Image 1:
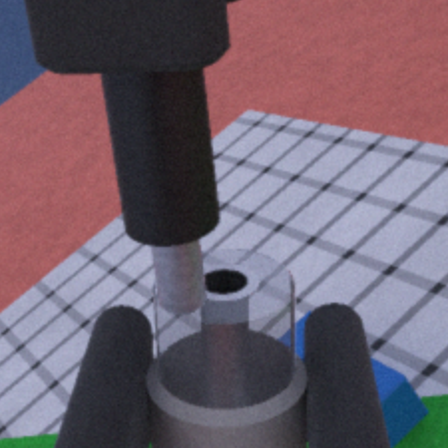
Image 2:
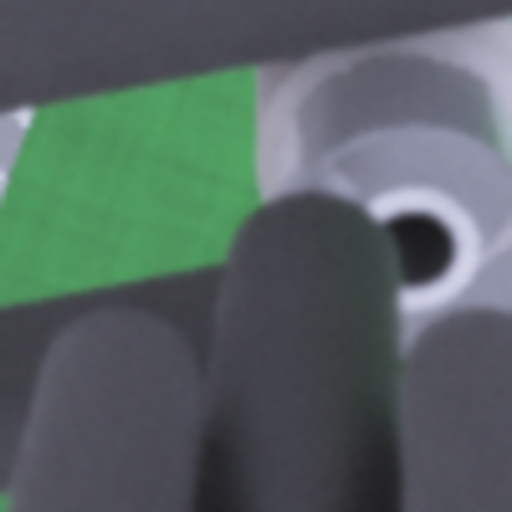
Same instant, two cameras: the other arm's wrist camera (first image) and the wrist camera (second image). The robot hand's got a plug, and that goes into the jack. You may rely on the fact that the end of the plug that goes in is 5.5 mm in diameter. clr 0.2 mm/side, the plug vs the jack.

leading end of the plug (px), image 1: (183, 305)
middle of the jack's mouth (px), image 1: (223, 281)
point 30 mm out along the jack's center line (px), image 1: (216, 40)
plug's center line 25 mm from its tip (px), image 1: (156, 104)
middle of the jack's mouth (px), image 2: (412, 249)
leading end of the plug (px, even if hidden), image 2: (316, 201)
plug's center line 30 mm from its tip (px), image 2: (303, 419)
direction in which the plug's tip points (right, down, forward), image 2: [0.00, -0.27, 0.96]
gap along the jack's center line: 0.3 mm
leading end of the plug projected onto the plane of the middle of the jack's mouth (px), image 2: (316, 199)
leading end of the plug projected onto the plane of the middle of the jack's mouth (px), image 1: (183, 307)
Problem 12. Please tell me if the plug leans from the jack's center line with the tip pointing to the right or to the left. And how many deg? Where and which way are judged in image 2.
right, 2°
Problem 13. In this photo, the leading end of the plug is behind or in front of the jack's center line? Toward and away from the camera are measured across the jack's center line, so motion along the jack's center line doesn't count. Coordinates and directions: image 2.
in front
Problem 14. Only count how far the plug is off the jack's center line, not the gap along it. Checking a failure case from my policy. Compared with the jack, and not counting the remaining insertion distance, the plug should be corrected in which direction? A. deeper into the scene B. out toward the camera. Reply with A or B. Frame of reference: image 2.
A
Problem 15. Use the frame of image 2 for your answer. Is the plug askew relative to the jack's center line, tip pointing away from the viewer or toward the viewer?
away
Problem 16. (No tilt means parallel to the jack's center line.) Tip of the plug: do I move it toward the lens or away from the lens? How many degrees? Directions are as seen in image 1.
Toward the lens, 2°
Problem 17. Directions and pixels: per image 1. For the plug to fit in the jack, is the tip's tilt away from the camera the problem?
Yes
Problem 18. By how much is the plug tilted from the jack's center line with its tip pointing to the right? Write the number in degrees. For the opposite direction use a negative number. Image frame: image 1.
4
